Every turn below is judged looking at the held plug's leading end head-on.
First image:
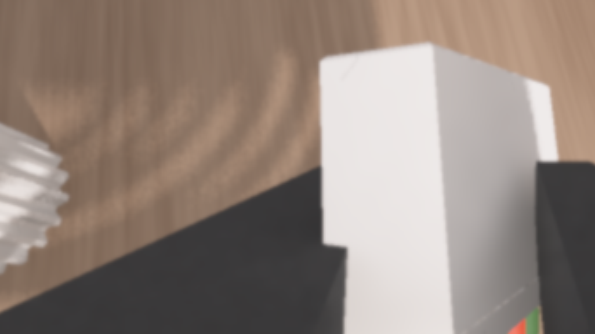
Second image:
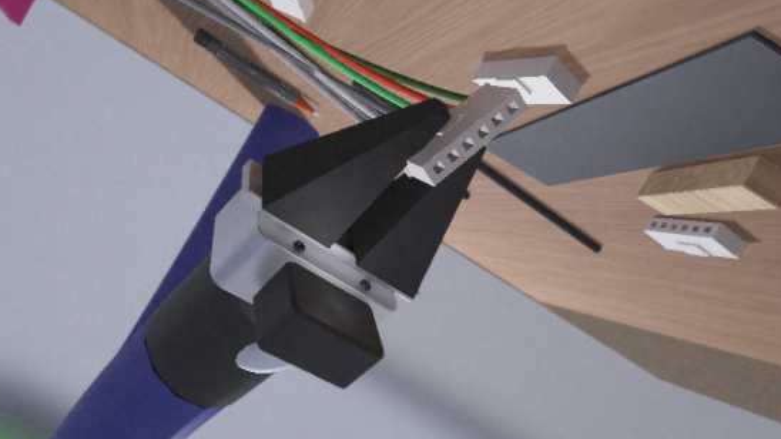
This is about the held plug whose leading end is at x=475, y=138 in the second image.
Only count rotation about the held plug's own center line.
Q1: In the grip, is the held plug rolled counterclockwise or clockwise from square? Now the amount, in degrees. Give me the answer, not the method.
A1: 18 deg clockwise

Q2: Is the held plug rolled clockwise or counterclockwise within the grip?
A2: clockwise
